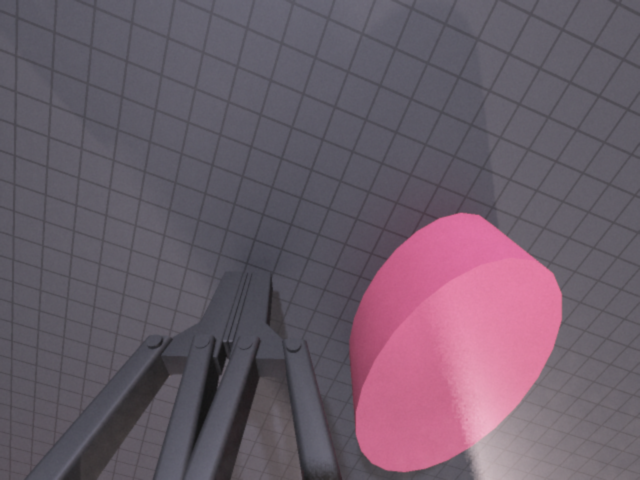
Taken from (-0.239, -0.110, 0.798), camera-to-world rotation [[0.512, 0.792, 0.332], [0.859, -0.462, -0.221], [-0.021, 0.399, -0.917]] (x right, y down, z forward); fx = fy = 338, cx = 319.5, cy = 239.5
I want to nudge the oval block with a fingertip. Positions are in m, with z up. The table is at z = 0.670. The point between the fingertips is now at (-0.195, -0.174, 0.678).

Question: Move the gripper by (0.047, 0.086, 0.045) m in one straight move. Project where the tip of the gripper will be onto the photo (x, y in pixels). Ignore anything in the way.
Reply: (560, 355)

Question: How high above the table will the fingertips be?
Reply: 0.052 m

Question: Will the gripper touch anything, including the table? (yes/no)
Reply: yes

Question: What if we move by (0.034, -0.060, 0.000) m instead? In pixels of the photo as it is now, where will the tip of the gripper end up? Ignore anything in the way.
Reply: (188, 387)

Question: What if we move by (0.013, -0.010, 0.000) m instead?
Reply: (248, 314)

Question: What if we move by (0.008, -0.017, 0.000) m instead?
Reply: (229, 312)
